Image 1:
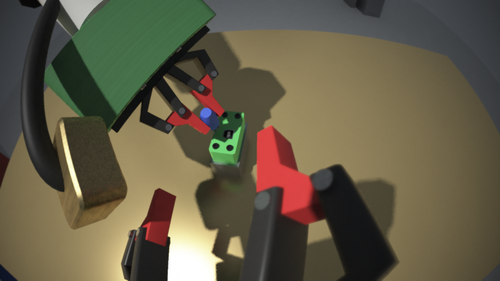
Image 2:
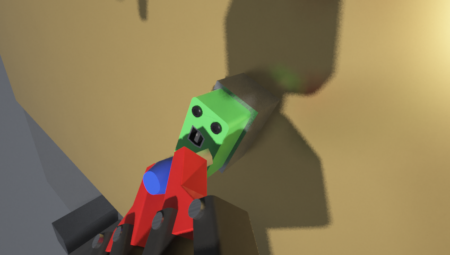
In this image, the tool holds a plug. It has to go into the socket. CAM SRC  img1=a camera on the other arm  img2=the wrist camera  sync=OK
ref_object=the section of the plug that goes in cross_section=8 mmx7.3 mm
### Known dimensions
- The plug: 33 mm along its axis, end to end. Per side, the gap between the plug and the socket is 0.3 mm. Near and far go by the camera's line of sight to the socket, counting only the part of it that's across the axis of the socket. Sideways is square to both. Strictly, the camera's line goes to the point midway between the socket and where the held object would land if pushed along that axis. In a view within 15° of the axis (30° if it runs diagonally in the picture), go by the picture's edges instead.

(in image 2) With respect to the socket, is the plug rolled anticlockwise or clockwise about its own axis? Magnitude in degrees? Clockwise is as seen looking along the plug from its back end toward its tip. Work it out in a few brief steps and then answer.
Across its tip, its midline runs from [202, 151] to [208, 165]
Matched to the socket, that would run from [200, 153] to [211, 163]
So it's rolled about 26° clockwise
Answer: Clockwise, 26 degrees
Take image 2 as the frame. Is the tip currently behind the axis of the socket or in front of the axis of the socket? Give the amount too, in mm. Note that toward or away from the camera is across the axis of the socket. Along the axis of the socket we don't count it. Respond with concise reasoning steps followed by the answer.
Image 2: tip at [205, 158], socket at [196, 137]
Image 1: tip at [215, 128], socket at [228, 134]
Let g be the gap along the axis, d the offset away from image 2's camera, and s the offset downward in image 2
s ≈ 11.0 mm
In image 2 it looks 0.7 mm out along the axis: 0.77 g + 0.63 d - 0.04 s = 0.7
In image 1 it looks -10.6 mm across the axis (right is positive): 0.73 d - 0.68 s = -10.6
Solving: g = 5.0 mm, d = -4.3 mm
Answer: In front, 4.3 mm
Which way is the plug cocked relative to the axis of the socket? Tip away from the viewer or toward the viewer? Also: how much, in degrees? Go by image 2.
Away, 12 degrees
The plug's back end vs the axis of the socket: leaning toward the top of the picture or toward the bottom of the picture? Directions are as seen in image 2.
Up
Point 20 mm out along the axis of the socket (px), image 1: [225, 120]
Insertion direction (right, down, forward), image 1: [0.04, 0.53, 0.84]
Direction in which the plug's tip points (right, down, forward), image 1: [0.05, 0.31, 0.95]
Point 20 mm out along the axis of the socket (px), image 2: [164, 154]
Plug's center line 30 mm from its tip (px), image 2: [157, 180]
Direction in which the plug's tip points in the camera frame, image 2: [0.50, -0.14, 0.85]
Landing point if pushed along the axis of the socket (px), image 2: [212, 153]
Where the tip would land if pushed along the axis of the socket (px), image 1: [215, 132]
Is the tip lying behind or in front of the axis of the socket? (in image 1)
Behind
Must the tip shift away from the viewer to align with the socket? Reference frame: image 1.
No
